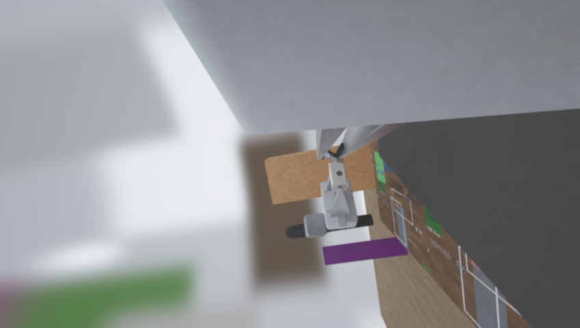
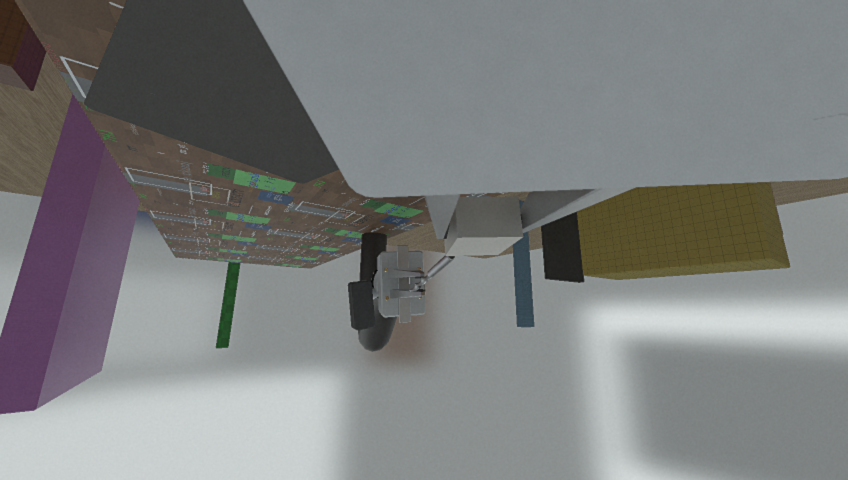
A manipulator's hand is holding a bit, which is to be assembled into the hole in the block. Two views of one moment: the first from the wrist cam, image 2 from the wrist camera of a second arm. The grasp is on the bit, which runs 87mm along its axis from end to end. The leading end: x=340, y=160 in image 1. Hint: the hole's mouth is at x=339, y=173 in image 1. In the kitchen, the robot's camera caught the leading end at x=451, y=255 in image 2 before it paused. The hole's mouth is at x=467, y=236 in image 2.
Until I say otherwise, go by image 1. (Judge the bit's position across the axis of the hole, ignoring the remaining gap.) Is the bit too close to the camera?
Yes.
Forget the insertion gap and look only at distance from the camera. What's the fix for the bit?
Move it away from the camera.
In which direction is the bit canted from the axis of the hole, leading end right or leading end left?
right
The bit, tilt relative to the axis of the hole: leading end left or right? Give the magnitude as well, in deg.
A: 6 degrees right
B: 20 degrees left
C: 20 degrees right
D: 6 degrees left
A
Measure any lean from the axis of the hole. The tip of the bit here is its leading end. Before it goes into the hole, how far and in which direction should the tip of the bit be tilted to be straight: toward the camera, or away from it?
19° toward the camera
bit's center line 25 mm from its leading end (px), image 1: x=337, y=159
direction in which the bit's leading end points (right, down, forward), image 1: [0.33, 0.03, 0.94]
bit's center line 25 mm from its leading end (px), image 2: x=437, y=267
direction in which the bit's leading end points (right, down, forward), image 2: [0.36, -0.43, -0.83]
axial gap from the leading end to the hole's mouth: 47.3 mm
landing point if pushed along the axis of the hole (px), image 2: x=465, y=237
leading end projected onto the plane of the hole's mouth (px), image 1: x=339, y=174
